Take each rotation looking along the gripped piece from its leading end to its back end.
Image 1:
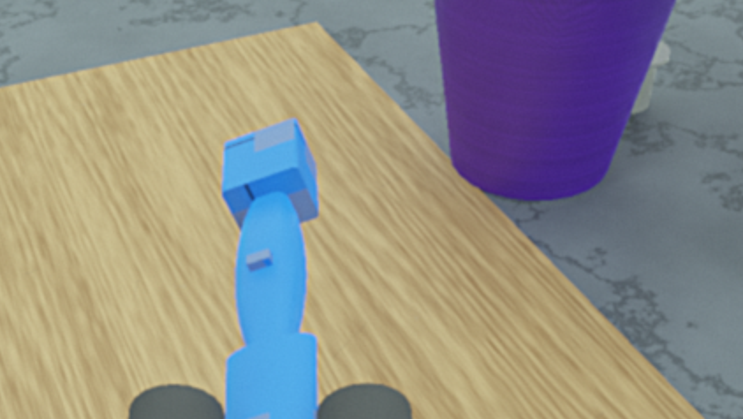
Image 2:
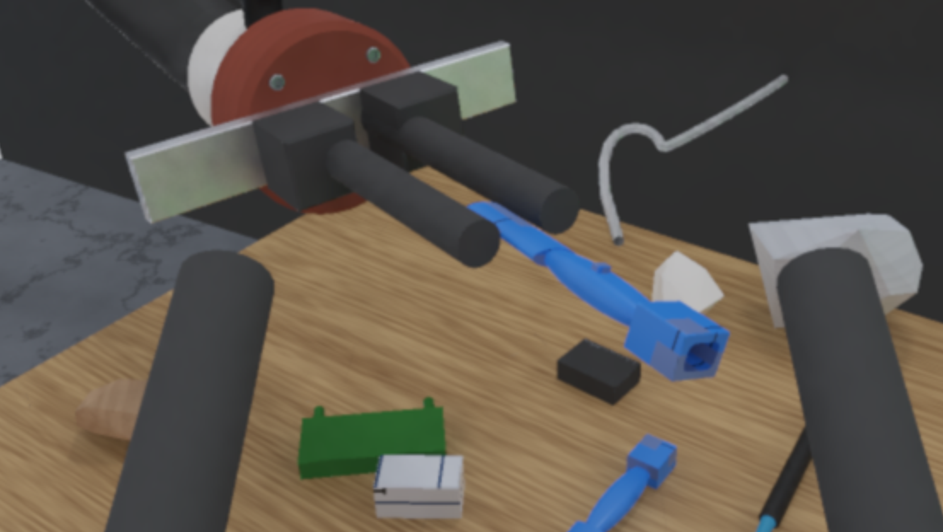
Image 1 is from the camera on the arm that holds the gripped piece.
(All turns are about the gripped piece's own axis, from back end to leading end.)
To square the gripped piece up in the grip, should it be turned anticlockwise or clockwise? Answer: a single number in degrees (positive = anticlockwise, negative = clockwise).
22
